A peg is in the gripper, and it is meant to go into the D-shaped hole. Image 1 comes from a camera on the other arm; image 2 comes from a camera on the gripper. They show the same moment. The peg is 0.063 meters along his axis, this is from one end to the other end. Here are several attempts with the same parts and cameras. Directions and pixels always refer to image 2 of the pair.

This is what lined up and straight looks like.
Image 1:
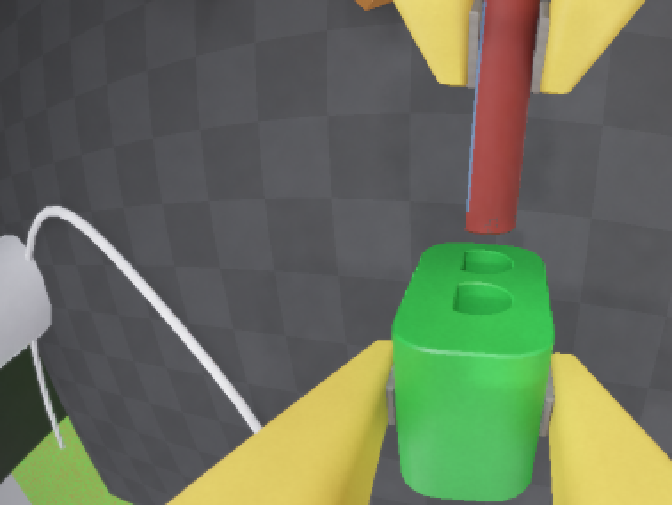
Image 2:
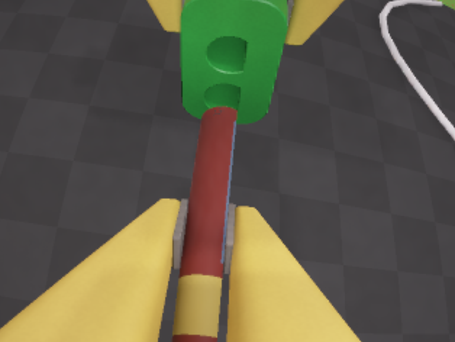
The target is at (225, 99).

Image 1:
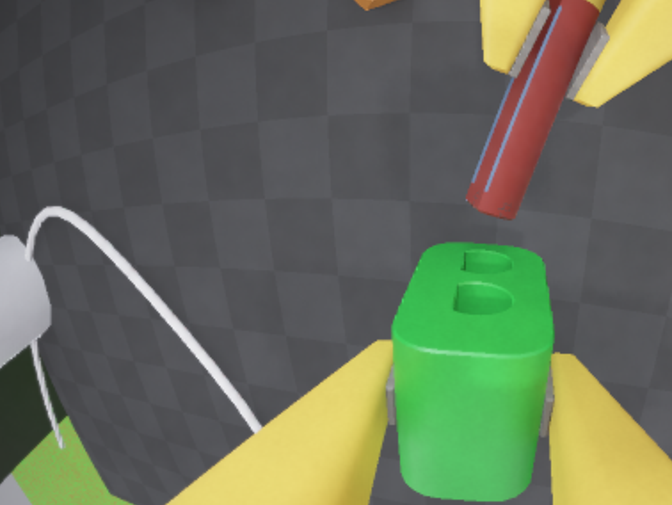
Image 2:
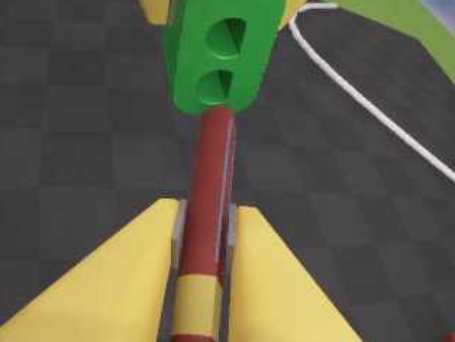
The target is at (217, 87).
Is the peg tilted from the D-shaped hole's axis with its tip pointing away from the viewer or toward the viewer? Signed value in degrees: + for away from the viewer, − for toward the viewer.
-2
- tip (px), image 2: (222, 119)

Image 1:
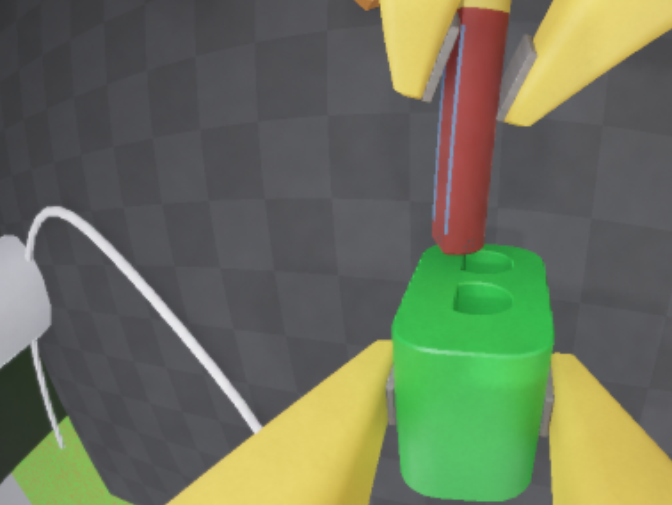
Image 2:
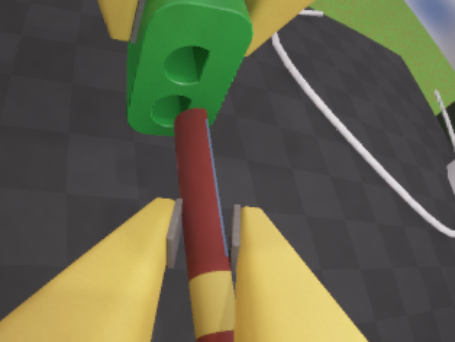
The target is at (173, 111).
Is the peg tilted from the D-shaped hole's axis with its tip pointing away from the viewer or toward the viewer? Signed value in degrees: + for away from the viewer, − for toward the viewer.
0
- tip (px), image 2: (195, 121)

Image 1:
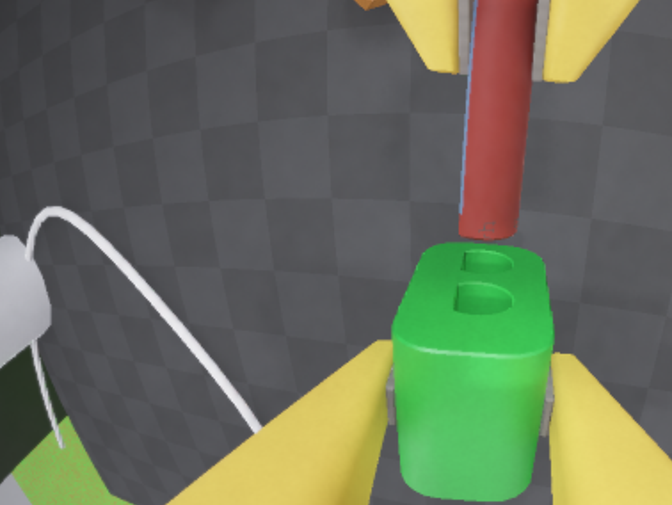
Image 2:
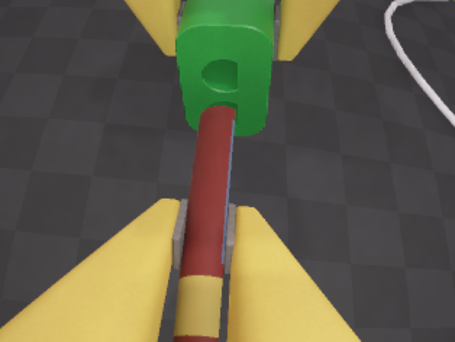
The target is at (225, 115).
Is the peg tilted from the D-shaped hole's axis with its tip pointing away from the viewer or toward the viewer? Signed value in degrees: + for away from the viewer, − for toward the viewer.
0
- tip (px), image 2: (221, 118)

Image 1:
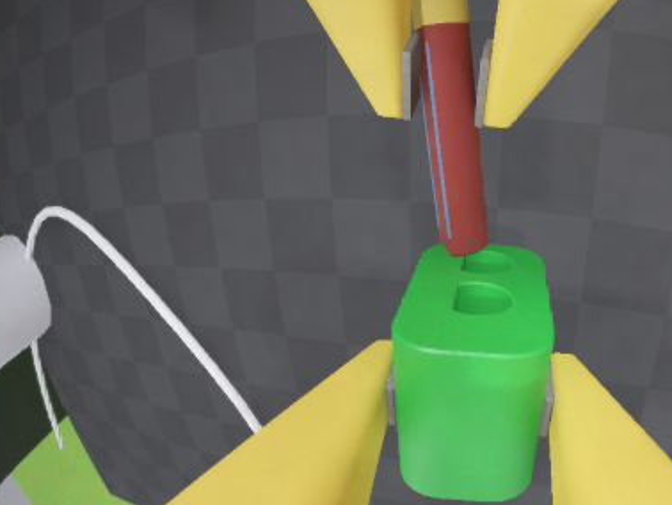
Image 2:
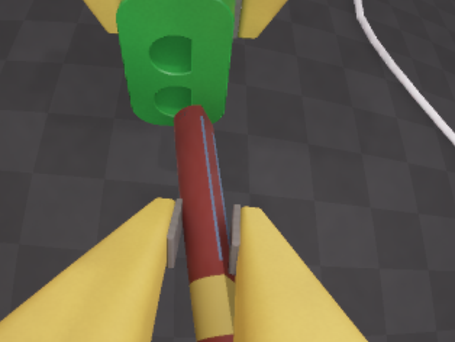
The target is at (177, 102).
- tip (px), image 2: (195, 117)
